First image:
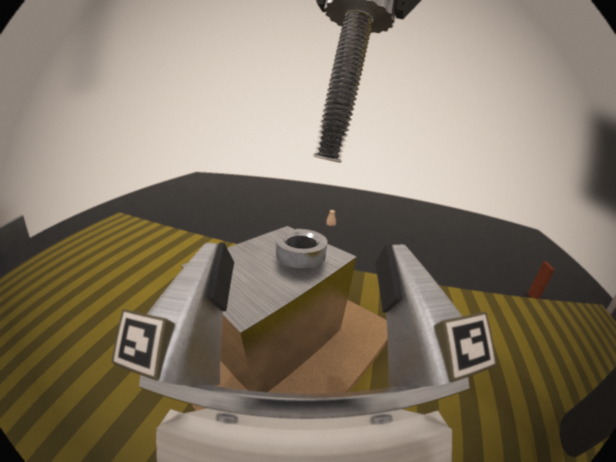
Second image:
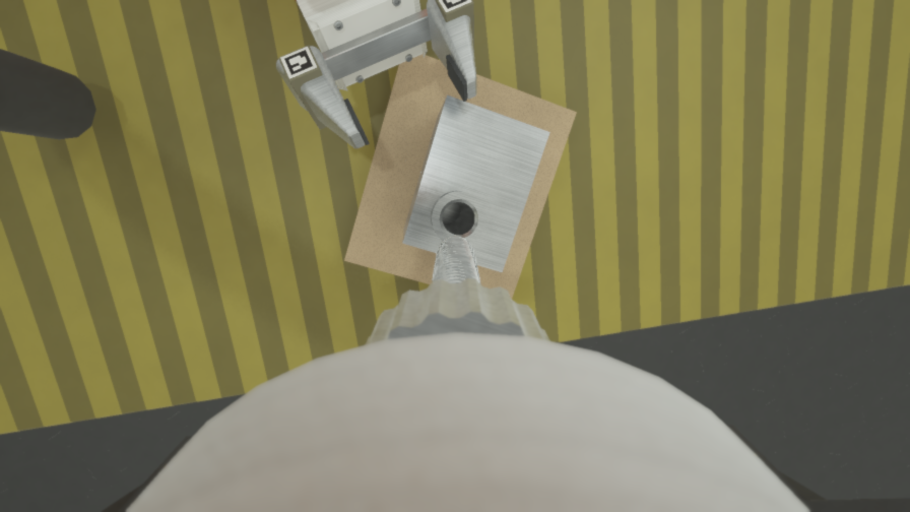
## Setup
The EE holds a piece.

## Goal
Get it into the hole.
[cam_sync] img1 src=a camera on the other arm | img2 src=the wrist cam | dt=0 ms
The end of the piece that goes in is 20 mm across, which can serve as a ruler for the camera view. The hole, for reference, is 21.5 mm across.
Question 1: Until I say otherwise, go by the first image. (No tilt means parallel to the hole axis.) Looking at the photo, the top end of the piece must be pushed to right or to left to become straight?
left
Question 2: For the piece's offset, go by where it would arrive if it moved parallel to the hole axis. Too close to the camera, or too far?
Too far.
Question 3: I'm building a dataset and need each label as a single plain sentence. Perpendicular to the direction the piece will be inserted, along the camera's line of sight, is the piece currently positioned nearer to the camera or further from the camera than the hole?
It is positioned further from the camera.
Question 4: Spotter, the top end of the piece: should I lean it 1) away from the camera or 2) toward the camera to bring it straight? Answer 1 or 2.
2
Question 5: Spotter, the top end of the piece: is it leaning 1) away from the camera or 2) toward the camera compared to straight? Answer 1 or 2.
1
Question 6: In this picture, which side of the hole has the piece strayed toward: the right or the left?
It has strayed toward the right.
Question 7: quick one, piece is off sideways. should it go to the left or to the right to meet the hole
to the left
